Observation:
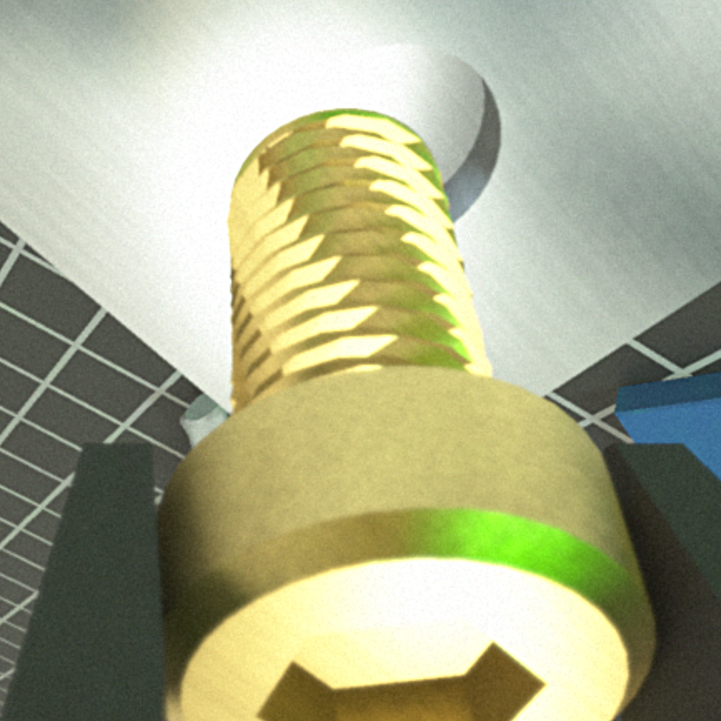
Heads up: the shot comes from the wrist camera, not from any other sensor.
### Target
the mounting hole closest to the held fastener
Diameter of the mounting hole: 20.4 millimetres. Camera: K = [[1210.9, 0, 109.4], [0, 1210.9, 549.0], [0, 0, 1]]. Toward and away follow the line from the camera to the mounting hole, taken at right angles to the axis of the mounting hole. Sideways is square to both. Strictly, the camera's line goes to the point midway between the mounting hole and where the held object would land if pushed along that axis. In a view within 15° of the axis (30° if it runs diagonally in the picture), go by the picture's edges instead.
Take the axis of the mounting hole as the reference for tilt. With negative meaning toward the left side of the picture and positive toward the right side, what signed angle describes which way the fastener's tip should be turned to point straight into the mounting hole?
-4°
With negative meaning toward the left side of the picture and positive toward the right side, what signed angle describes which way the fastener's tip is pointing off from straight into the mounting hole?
+4°
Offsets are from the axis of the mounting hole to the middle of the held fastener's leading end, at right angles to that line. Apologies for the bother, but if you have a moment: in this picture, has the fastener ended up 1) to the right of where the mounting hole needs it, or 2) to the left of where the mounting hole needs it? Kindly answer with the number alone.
2
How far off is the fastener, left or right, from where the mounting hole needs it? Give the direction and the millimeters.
5.9 mm left
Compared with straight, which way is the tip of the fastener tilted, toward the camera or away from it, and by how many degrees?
Toward the camera, 3°
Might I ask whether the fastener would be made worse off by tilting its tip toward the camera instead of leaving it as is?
Yes
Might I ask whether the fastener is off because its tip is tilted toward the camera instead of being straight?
Yes
